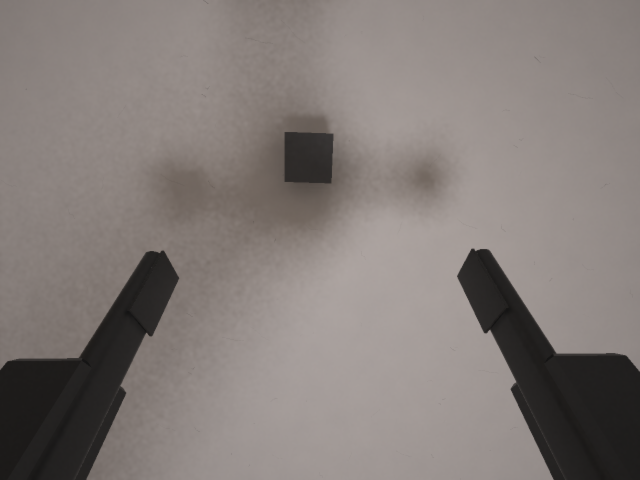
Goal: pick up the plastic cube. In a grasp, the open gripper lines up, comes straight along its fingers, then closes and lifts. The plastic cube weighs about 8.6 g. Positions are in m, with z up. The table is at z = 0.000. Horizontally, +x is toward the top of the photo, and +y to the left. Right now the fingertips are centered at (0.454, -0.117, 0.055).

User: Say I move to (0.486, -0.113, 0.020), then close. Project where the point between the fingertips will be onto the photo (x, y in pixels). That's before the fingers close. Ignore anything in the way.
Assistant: (307, 171)

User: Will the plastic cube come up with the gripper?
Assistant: Yes.

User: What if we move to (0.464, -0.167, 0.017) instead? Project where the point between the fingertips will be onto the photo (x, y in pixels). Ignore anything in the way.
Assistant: (421, 219)

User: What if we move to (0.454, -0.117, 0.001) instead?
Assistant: (318, 232)
